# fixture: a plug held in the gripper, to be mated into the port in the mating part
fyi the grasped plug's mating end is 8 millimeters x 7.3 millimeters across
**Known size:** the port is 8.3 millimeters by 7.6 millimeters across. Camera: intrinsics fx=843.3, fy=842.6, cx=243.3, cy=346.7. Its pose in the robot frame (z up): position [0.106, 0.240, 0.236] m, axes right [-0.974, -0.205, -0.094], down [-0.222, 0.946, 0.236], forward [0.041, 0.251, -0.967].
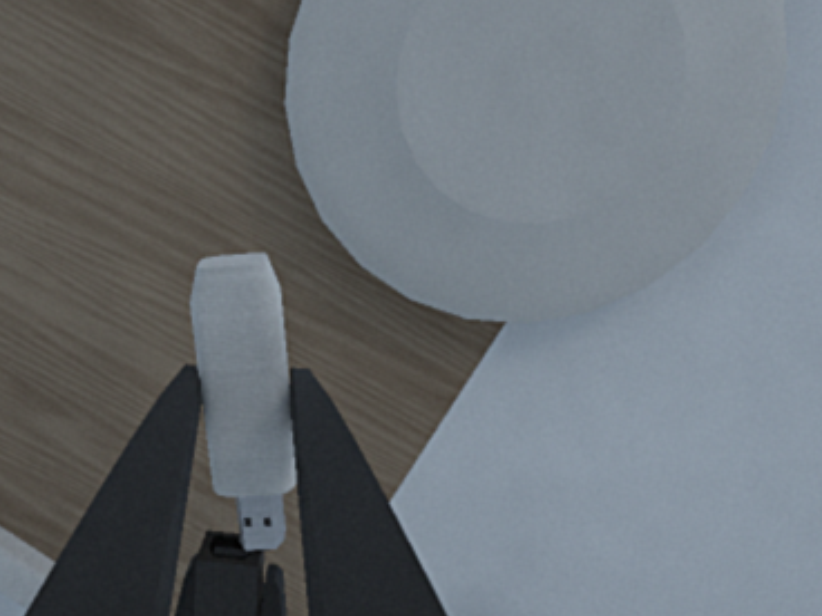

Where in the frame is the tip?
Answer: (262, 540)
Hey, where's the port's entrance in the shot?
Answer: (231, 547)
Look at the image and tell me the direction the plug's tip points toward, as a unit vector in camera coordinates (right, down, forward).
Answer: [0.10, 0.95, 0.28]
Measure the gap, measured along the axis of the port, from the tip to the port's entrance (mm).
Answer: 3.2 mm
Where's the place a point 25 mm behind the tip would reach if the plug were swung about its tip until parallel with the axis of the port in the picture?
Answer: (267, 414)
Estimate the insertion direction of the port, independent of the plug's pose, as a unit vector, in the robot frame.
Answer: [-0.17, 0.98, -0.07]
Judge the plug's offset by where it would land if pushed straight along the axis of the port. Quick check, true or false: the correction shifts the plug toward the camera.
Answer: False
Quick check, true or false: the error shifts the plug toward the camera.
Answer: True
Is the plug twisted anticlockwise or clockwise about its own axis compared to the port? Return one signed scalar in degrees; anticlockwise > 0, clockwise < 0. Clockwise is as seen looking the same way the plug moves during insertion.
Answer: 2
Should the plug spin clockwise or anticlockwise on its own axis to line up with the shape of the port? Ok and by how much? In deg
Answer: Clockwise, 2°
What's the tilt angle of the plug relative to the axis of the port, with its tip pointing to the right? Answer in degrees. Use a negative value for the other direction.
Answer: 8
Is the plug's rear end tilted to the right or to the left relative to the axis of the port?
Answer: Left
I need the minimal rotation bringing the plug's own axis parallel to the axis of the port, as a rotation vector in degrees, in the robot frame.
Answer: [-1, -1, -8]
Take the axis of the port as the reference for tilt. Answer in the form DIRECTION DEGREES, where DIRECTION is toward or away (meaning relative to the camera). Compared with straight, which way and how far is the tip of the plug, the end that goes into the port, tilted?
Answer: toward 2
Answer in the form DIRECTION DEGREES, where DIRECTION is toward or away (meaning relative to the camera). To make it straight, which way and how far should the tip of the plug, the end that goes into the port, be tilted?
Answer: away 2
